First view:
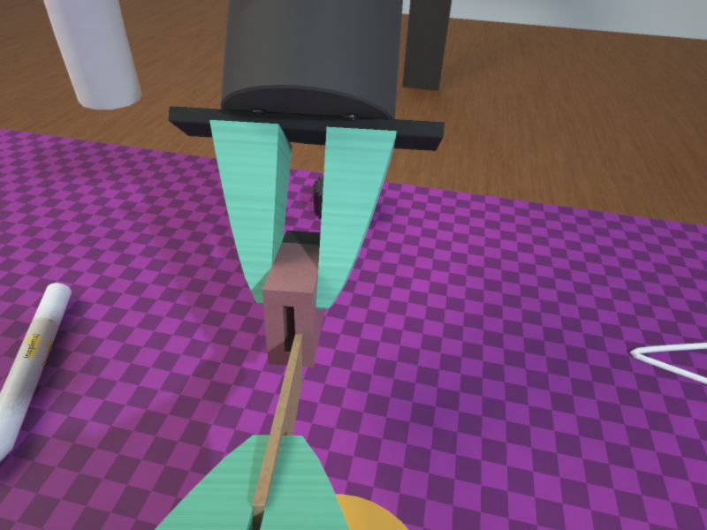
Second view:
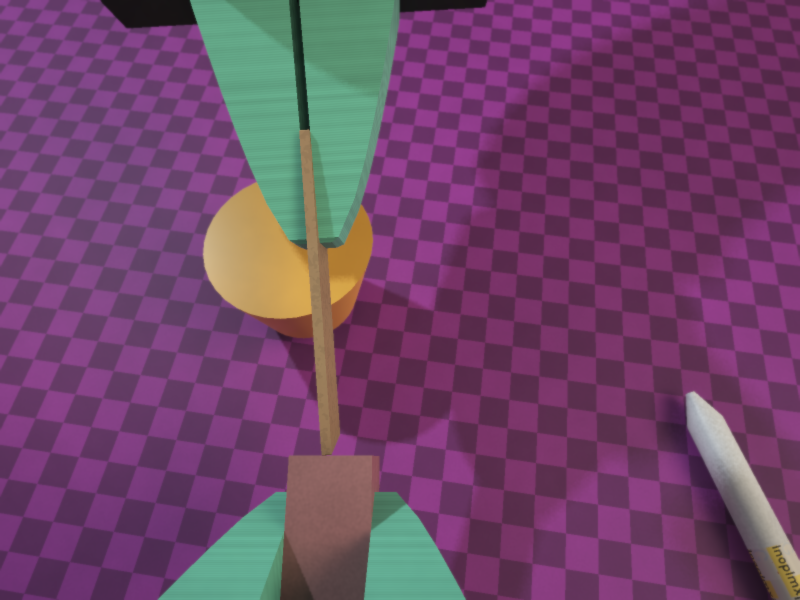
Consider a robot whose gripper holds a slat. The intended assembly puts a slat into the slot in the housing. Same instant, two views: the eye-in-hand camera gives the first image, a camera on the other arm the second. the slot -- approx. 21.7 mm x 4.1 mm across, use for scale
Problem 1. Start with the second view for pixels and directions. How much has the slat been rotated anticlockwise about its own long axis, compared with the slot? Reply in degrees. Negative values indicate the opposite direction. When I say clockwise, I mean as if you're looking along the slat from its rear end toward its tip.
+1
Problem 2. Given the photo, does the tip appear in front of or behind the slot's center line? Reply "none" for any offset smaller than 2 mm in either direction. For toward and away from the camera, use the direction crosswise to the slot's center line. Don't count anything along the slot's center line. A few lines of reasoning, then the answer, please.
The second view: tip at [331, 444], slot at [340, 455]
The first view: tip at [298, 359], slot at [289, 330]
Let g be the gap along the axis, d the offset away from the second view's camera, and s the offset to the right in the second view
s ≈ -2.3 mm
In the second view it looks 2.9 mm out along the axis: 1.0 g = 2.9
In the first view it looks 9.2 mm out along the axis: 0.67 g + 0.69 d + 0.27 s = 9.2
Solving: g = 2.9 mm, d = 11.4 mm
Answer: behind
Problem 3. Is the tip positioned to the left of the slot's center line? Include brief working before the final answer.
Tip at [331, 444], slot at [340, 455]
Gap along the axis ≈ 2.9 mm
Pushed straight in, it lands at [331, 456]
Its miss has a component of 9.1 px to the left
Scale that way ≈ 4.0 px/mm
Offset = 9.1 / 4.0 = 2.3 mm
Answer: yes
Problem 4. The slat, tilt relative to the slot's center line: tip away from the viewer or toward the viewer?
away
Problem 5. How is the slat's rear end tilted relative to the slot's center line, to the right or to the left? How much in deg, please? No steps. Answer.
6° left
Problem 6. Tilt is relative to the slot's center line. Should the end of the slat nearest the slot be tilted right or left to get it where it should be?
left
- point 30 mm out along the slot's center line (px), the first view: [271, 393]
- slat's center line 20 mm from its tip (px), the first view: [292, 388]
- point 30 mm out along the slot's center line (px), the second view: [344, 334]
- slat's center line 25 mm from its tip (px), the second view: [325, 349]
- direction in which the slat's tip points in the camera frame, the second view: [0.07, 1.00, -0.01]
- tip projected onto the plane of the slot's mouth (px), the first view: [300, 353]
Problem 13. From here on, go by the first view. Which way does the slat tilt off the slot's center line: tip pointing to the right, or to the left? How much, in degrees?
0°
